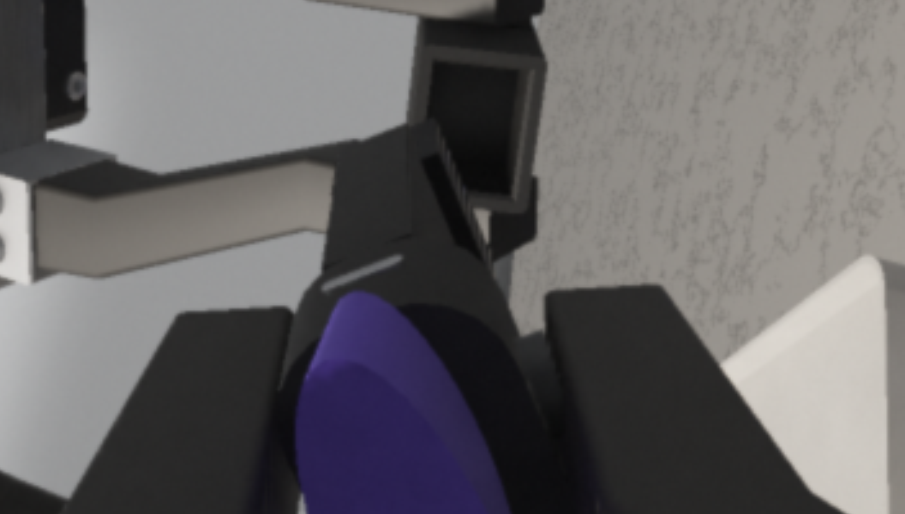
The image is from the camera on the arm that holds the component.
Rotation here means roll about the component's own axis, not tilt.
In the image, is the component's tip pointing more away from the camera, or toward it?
Away
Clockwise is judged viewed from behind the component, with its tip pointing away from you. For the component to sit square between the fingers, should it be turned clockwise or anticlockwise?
Clockwise
